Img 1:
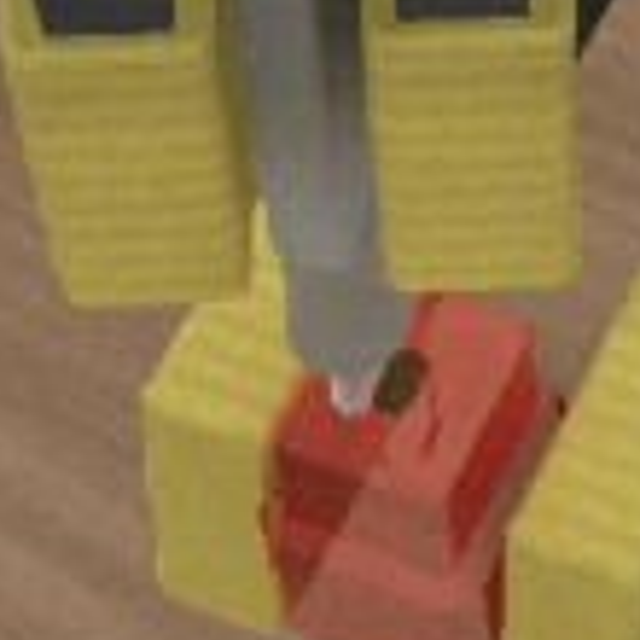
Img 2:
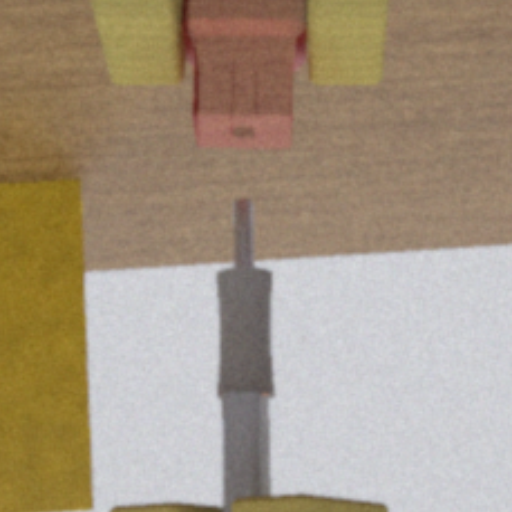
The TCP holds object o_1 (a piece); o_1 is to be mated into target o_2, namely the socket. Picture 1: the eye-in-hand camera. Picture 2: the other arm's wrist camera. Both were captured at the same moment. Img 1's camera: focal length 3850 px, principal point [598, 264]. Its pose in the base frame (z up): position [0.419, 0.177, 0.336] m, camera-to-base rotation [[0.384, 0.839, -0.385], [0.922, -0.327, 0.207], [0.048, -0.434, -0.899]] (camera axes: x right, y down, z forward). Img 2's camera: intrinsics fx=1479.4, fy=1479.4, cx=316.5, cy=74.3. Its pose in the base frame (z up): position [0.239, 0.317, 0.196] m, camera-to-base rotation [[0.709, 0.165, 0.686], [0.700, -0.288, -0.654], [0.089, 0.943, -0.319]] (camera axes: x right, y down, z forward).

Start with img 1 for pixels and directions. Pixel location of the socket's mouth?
[399, 381]
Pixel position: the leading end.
[356, 385]
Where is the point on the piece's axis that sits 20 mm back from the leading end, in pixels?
[332, 195]
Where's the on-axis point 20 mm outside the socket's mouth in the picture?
[366, 193]
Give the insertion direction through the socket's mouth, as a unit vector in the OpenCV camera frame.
[0.03, 0.48, 0.88]
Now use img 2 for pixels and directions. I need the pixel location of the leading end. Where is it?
[243, 202]
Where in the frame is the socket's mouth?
[243, 132]
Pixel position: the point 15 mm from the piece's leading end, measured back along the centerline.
[245, 343]
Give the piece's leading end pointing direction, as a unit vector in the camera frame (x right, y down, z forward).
[-0.03, -0.94, 0.33]
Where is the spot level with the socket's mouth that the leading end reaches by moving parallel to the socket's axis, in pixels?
[244, 142]
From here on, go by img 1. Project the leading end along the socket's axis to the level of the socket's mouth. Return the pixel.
[368, 443]
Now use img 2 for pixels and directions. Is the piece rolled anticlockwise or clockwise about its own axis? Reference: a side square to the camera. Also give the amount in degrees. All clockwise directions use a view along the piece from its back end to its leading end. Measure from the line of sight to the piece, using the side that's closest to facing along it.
Hard to tell from this view: somewhere between 8 degrees clockwise and 23 degrees anticlockwise. A closer look or another angle would help.
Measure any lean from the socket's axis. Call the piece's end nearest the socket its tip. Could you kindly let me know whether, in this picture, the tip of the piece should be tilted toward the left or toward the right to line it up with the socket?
The tip should be tilted toward the right.
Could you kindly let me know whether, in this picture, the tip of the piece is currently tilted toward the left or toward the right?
The tip is tilted toward the left.
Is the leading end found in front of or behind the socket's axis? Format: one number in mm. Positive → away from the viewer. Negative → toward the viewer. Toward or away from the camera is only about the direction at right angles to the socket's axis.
4
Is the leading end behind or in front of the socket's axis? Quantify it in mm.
4 mm behind
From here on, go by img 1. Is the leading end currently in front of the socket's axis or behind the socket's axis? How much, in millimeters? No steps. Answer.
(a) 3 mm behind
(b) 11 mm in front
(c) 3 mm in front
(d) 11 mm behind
c
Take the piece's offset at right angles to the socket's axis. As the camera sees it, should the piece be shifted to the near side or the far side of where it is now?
the far side
